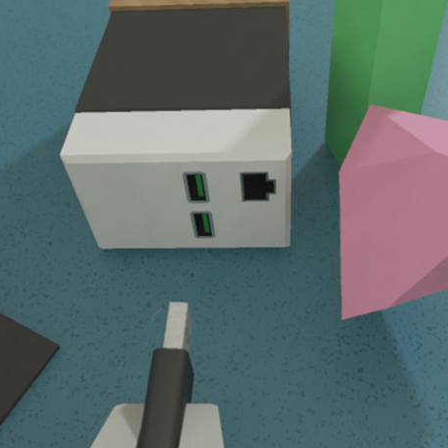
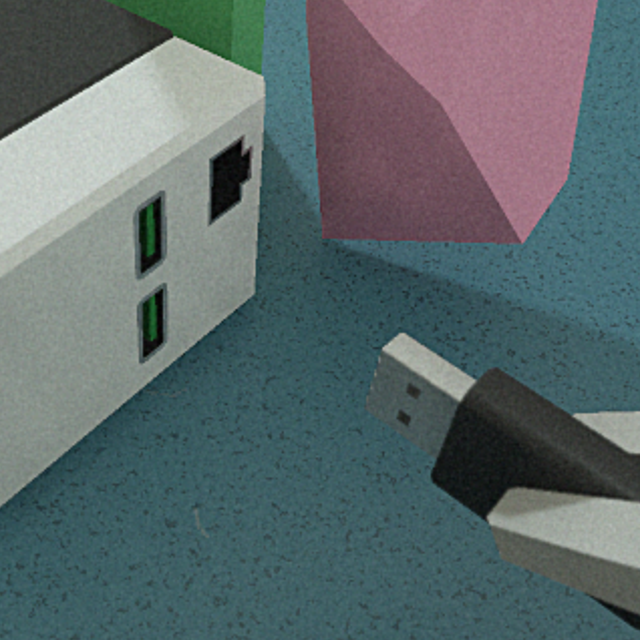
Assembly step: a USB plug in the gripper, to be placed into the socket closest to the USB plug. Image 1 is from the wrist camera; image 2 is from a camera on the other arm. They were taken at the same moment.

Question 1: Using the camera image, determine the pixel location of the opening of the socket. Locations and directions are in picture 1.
(196, 187)
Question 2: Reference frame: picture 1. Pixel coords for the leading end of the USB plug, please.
(181, 312)
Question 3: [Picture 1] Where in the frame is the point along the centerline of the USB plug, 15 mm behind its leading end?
(173, 374)
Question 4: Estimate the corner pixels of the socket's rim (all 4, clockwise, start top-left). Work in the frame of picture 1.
(185, 174), (202, 173), (206, 200), (190, 201)
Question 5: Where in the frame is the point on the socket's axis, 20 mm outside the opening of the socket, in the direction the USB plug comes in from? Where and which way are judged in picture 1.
(189, 242)
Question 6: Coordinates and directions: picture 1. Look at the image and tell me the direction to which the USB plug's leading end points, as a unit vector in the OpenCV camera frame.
[0.04, -0.77, 0.64]
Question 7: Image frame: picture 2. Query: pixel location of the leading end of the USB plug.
(381, 370)
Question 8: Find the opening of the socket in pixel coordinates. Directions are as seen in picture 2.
(150, 235)
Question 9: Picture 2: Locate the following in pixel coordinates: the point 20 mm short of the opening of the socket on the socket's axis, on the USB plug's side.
(256, 297)
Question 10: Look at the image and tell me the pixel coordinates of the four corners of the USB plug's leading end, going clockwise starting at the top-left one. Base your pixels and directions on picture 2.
(381, 348), (401, 330), (382, 391), (362, 408)
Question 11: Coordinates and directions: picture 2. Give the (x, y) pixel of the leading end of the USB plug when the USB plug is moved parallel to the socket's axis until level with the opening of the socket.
(150, 235)
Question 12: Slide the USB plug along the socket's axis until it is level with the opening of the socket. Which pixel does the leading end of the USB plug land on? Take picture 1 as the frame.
(196, 187)
